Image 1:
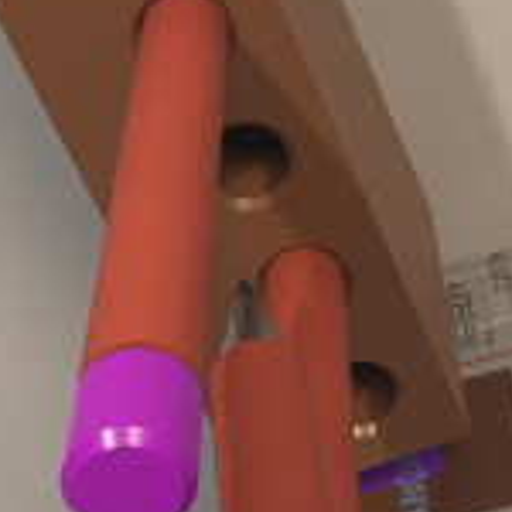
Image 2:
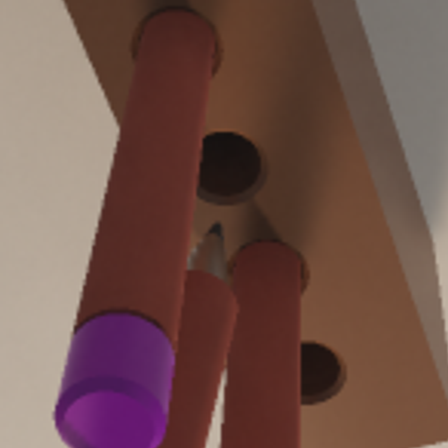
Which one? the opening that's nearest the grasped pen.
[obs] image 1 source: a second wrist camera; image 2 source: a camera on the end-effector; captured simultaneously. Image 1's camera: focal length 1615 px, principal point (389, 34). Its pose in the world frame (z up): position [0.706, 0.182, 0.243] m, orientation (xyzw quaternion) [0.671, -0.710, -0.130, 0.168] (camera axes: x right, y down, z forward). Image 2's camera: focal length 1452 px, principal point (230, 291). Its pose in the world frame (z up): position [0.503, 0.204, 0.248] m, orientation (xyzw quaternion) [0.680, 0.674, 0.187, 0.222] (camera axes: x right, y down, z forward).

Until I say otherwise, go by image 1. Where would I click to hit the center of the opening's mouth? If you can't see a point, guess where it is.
(247, 166)

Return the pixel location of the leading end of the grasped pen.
(244, 281)

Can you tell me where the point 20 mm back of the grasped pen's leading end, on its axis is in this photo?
(258, 385)

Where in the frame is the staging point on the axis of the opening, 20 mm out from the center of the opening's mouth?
(244, 249)

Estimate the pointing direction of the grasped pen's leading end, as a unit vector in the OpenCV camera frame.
[-0.16, -0.40, 0.90]

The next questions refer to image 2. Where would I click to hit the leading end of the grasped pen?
(217, 225)

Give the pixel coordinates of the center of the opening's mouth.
(224, 167)

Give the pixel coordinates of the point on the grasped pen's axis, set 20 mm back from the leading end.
(194, 309)

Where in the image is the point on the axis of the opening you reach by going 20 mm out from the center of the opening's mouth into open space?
(217, 238)

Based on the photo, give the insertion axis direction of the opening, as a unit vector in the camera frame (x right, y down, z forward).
[0.04, -0.55, 0.83]

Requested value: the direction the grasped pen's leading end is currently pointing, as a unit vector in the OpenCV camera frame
[0.14, -0.55, 0.82]

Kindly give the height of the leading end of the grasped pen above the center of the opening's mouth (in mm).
21.9

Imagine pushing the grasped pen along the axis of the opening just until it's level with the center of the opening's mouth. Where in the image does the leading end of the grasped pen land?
(225, 147)

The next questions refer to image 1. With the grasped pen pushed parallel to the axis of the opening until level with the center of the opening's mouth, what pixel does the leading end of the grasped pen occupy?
(247, 188)

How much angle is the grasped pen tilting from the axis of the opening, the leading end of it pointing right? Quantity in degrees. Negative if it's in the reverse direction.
-5

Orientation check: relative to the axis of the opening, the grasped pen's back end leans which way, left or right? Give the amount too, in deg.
5° right

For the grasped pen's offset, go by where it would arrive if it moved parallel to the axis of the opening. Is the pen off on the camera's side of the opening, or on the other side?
the other side

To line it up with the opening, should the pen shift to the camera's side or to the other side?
the camera's side

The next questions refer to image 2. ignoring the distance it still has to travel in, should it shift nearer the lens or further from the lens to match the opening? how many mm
further from the lens, 3.3 mm

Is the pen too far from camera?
No

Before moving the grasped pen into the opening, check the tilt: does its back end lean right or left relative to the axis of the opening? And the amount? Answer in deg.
5° left

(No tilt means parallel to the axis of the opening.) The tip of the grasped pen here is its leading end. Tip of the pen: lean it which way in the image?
Left
